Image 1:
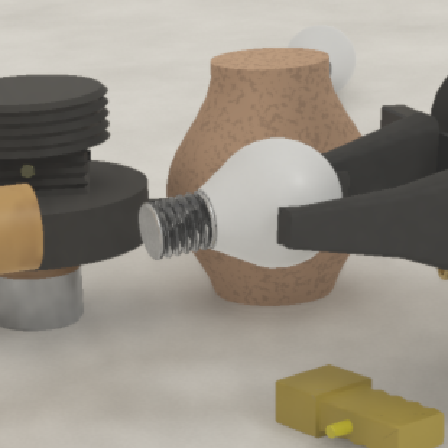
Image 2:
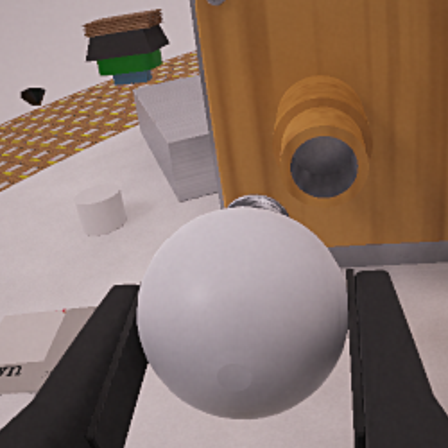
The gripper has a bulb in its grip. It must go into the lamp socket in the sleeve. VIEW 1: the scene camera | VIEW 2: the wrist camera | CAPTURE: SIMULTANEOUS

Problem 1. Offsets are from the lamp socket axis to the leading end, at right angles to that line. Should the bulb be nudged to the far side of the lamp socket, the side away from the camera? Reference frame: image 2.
No
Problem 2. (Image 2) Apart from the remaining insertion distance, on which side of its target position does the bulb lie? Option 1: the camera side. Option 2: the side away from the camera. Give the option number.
2
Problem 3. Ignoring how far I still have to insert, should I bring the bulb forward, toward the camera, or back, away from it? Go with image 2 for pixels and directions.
I should bring it forward.
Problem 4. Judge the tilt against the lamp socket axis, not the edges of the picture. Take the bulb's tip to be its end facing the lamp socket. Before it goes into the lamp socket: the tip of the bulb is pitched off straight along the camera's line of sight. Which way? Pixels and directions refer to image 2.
Away from the lens
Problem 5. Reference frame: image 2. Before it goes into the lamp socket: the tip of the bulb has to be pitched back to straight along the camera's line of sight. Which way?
Toward the lens
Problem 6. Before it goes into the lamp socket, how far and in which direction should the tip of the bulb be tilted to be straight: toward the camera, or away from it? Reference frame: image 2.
5° toward the camera
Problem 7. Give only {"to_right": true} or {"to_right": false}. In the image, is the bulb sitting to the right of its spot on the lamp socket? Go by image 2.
{"to_right": false}
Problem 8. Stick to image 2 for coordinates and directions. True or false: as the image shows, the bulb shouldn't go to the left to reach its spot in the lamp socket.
True
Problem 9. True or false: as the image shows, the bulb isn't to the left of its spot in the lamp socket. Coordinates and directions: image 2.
False
